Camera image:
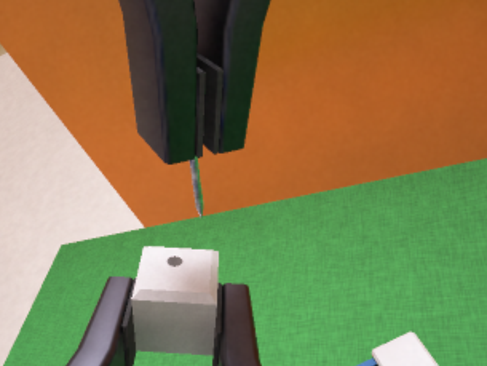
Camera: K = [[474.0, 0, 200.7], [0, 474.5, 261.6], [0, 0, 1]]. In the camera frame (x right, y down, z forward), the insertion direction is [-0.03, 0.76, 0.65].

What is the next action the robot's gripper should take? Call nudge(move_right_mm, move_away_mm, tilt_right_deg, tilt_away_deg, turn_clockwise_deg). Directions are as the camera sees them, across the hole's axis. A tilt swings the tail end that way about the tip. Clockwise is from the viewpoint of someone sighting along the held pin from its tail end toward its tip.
nudge(-7.6, -5.3, 9, -10, 0)
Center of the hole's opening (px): [174, 261]
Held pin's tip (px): [201, 217]
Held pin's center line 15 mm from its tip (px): [194, 168]
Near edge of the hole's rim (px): [174, 266]
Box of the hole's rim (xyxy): [166, 256, 182, 266]
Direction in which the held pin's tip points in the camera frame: [0.12, 0.85, 0.51]
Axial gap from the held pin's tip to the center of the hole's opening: 12 mm
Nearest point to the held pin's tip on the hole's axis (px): [174, 228]
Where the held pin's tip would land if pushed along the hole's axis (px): [199, 250]
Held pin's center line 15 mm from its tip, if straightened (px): [203, 172]
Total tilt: 13 degrees
